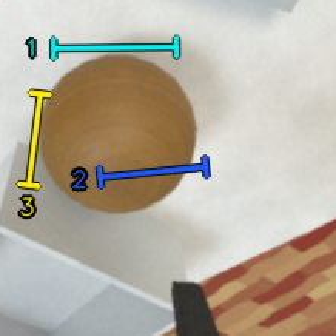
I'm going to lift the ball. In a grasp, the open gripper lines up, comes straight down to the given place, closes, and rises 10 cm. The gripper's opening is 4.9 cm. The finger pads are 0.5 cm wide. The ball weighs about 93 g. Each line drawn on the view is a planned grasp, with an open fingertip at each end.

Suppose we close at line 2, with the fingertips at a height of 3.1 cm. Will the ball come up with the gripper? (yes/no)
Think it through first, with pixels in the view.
Open fingertips: (100, 177) and (205, 166)
Way in: a finger hits the ball at (97, 210).
Answer: no
